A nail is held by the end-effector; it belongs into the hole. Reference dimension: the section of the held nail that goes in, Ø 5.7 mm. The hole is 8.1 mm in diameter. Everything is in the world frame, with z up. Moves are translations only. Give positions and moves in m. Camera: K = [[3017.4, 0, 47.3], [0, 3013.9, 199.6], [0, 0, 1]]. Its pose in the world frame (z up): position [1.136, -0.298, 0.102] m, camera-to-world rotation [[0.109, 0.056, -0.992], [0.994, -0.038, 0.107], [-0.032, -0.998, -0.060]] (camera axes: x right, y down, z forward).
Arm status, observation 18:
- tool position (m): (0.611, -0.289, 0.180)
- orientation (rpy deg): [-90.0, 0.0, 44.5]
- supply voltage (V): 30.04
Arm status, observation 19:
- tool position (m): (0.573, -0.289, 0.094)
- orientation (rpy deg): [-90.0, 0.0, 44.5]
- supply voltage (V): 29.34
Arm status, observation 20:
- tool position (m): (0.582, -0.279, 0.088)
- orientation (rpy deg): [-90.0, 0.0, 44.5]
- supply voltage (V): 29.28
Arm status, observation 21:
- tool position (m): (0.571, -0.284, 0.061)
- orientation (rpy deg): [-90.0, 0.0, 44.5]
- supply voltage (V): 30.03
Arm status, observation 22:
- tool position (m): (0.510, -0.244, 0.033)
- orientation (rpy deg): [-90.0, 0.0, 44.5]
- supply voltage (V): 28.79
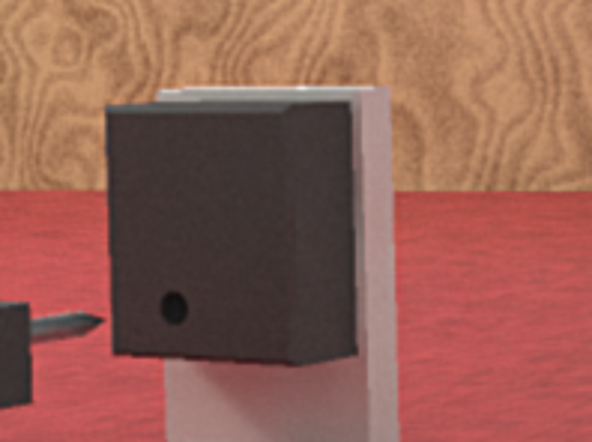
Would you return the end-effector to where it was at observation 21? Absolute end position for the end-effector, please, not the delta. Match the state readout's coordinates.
(0.571, -0.284, 0.061)
